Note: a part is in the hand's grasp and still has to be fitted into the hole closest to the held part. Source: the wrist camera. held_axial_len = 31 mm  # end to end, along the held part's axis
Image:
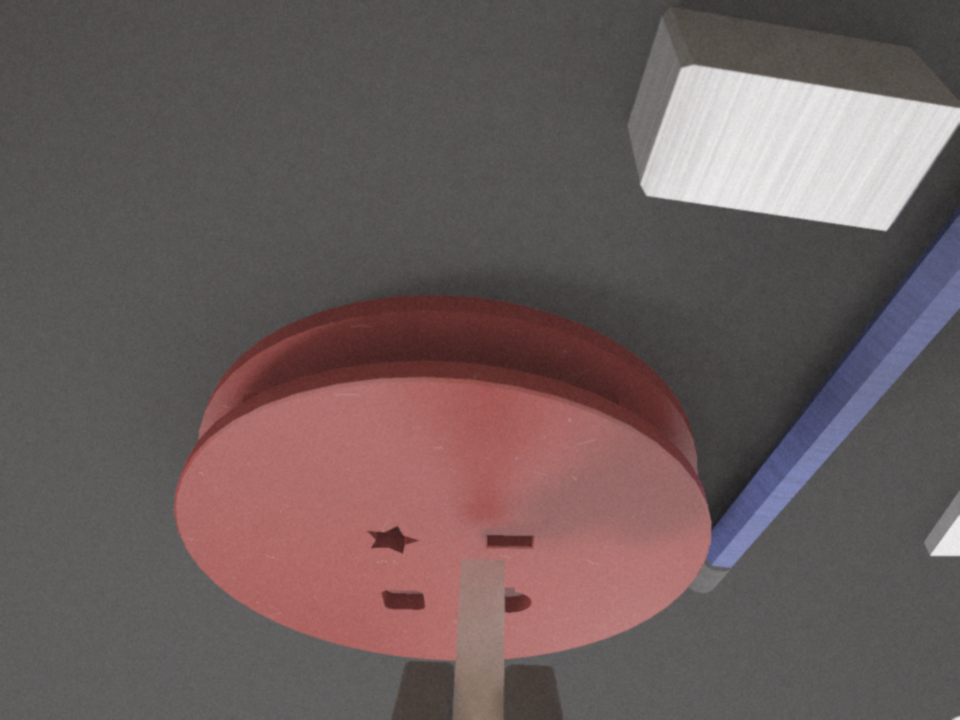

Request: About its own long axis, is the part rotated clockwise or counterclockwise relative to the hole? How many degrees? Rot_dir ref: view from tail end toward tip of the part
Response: 2 deg clockwise
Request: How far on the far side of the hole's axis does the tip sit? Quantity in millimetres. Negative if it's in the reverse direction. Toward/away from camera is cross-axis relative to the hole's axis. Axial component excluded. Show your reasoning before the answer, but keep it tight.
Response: Tip at [482, 564], hole at [509, 542]
Gap along the axis ≈ 4.7 mm
Pushed straight in, it lands at [483, 538]
Its miss has a component of 3.0 px towards the camera
Scale that way ≈ 3.09 px/mm
Offset = 3.0 / 3.09 = 1.0 mm
=> -1.0
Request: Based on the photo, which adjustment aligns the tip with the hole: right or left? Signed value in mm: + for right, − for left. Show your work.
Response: Tip at [482, 564], hole at [509, 542]
Gap along the axis ≈ 4.7 mm
Pushed straight in, it lands at [483, 538]
Its miss has a component of 26.0 px left
Scale that way ≈ 5.93 px/mm
Offset = 26.0 / 5.93 = 4.4 mm
=> 4.4
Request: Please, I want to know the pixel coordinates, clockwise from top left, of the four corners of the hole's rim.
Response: [486, 535], [532, 536], [531, 548], [486, 547]
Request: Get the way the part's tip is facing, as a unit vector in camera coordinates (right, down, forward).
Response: [0.03, -0.72, 0.69]
